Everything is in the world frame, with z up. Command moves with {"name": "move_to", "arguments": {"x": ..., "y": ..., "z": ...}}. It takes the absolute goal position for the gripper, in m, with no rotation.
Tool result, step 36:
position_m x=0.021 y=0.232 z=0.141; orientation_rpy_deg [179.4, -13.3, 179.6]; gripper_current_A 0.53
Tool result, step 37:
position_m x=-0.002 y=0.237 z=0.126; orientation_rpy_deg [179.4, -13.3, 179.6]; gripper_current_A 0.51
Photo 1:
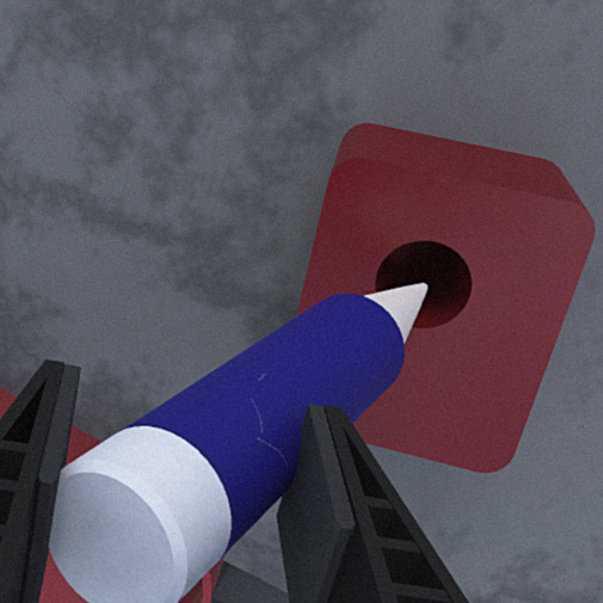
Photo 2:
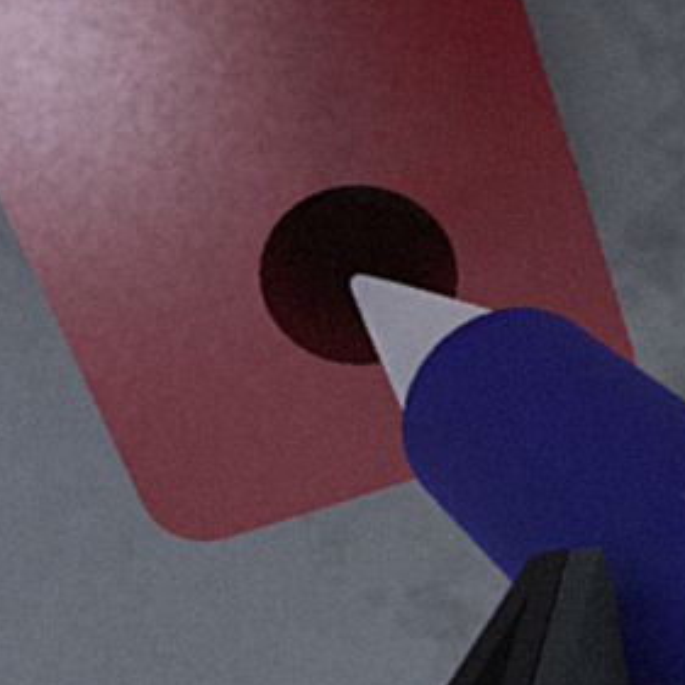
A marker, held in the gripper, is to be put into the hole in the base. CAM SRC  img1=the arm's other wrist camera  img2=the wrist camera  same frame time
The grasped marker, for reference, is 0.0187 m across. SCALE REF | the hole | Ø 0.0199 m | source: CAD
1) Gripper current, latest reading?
0.51 A
